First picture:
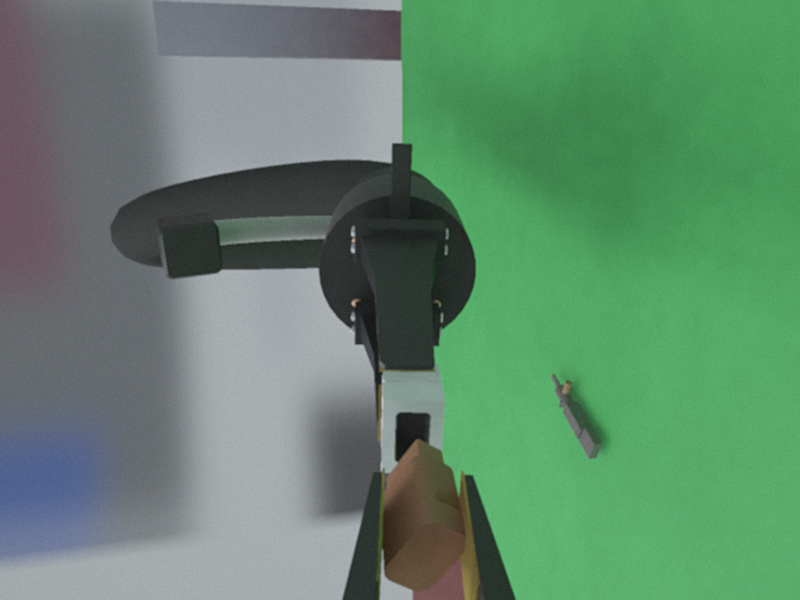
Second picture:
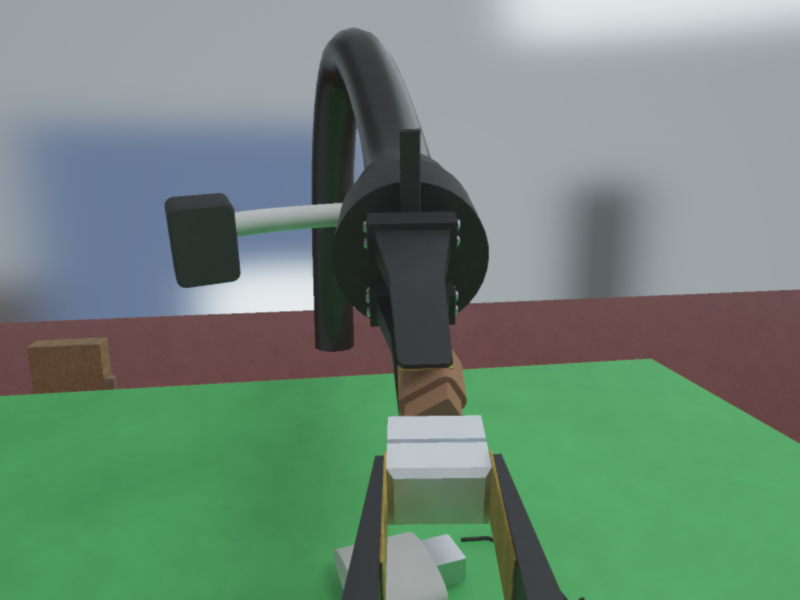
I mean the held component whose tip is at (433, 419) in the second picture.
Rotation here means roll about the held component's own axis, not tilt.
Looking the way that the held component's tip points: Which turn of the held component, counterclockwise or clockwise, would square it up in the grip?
Counterclockwise

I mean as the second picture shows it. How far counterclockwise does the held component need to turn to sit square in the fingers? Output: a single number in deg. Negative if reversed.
-32

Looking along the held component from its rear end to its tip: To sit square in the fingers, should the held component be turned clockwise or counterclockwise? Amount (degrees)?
Counterclockwise, 32°

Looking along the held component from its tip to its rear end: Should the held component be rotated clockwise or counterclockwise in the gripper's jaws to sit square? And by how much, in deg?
Clockwise, 32°
